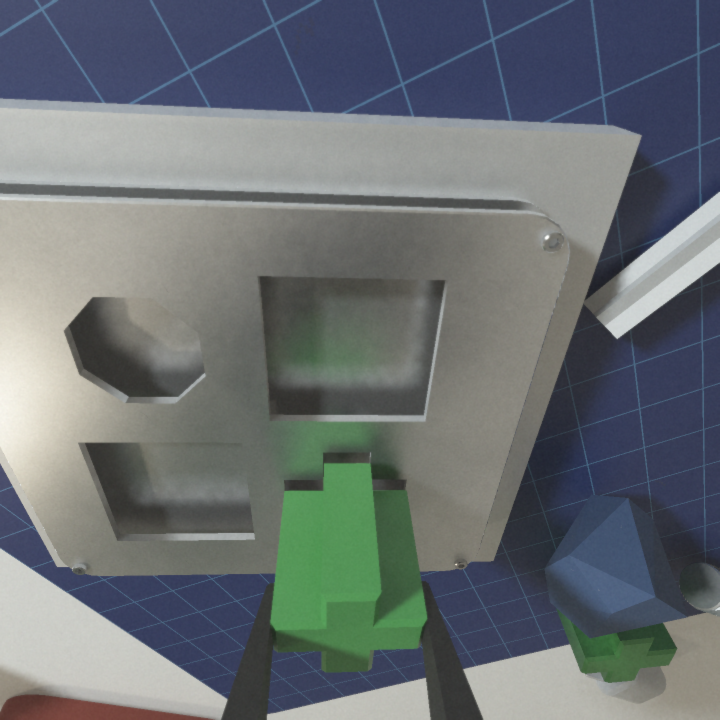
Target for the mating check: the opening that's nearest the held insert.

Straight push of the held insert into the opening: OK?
Yes. It's lined up and straight, so slide it straight in.

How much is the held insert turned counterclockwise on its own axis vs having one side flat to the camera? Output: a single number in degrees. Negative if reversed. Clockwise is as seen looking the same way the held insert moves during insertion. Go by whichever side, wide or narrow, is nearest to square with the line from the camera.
-3

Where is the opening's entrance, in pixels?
(345, 494)

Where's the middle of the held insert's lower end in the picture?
(345, 501)

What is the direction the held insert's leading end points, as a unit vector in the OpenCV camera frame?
[-0.05, -0.57, 0.82]

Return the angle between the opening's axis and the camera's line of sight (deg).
50°

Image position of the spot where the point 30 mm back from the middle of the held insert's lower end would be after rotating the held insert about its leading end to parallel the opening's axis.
(347, 599)

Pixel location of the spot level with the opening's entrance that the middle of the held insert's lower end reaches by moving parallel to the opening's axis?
(345, 495)
